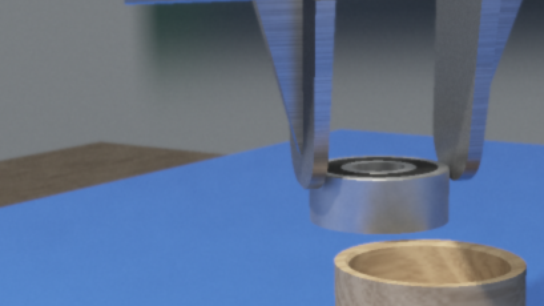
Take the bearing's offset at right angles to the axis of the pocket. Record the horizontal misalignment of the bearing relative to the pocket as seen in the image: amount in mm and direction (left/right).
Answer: 11 mm left
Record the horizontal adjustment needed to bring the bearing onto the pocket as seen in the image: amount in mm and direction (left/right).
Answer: 11 mm right
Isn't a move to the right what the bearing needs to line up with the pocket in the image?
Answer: Yes
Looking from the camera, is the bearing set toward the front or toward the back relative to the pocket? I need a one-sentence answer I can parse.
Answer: It is set toward the back.
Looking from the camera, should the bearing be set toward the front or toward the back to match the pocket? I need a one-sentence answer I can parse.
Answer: It should be set toward the front.
